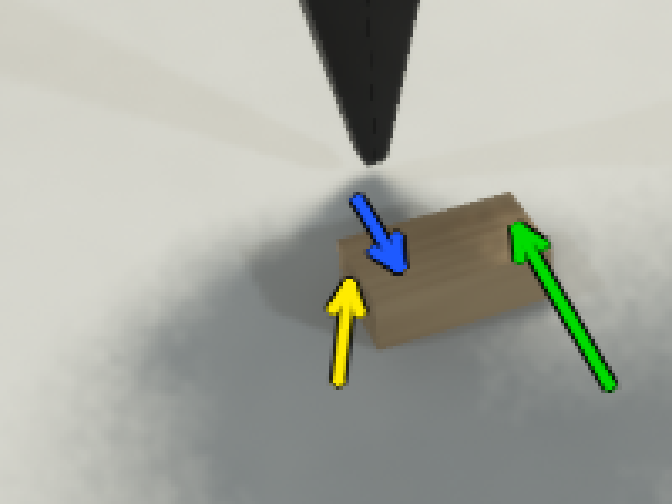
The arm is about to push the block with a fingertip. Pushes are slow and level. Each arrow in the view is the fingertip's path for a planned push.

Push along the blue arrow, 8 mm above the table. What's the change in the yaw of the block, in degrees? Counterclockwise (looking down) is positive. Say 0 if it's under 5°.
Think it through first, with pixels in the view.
The push goes from [357, 199] to [399, 266].
In the view, it goes mostly down.
The center of mass is at [446, 268]. Projected to the push's height, it's at [446, 263].
The push's line passes left of the center of mass.
Pushing down, left of the center of mass, turns it counterclockwise.
Answer: 21
